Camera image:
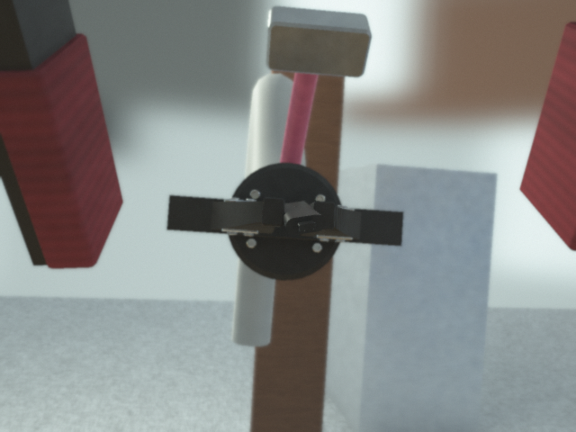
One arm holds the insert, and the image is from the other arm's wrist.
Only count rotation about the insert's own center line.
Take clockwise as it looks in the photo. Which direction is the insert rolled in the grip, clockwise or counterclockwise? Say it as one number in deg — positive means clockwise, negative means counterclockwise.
-13
